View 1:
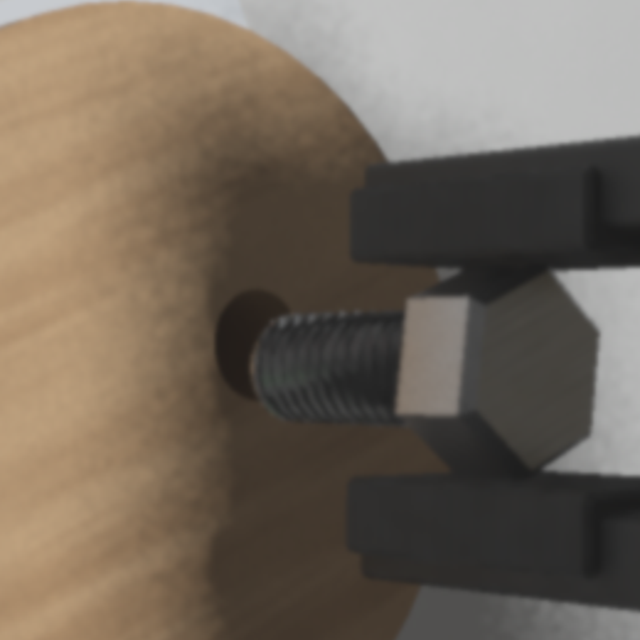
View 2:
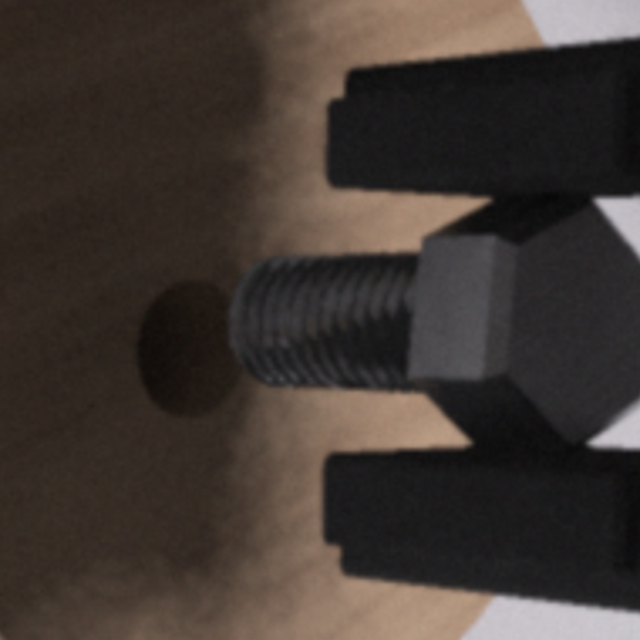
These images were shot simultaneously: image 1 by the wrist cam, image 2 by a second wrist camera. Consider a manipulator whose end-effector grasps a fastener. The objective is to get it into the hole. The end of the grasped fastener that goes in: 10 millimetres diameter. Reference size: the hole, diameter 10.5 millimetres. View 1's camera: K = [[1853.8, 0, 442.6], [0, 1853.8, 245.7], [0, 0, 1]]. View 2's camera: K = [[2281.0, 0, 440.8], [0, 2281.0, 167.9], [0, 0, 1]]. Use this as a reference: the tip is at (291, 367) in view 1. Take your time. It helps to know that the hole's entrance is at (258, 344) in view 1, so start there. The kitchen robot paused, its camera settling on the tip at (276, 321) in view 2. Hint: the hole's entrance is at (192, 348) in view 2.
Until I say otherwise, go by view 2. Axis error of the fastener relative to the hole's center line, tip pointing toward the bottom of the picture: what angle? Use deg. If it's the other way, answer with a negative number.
2
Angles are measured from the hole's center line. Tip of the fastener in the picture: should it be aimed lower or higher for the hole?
higher
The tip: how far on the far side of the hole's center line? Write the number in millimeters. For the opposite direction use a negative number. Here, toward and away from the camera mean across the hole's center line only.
1.9
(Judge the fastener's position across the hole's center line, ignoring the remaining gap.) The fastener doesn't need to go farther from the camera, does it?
No, it doesn't.
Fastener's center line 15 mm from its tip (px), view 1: (407, 368)
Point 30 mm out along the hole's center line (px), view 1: (491, 329)
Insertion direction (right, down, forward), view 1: [-0.71, 0.08, 0.70]
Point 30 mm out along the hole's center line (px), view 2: (480, 371)
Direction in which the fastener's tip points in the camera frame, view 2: [-0.71, 0.04, 0.70]
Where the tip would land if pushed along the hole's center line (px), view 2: (214, 317)
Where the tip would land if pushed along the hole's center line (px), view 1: (241, 370)
